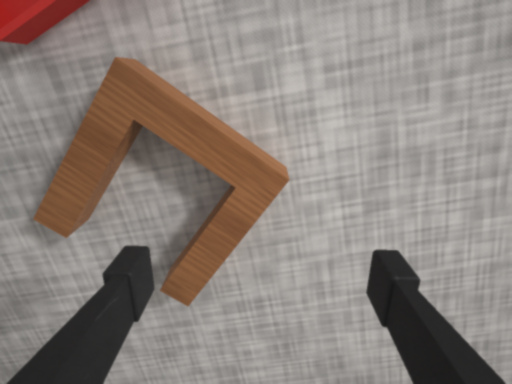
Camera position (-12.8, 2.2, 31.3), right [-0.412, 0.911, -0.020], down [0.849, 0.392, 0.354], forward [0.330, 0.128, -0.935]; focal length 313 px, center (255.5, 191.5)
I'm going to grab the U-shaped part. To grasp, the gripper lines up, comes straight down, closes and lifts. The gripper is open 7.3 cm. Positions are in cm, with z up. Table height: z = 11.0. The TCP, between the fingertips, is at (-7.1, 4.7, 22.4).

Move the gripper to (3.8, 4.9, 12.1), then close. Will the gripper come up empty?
Yes.
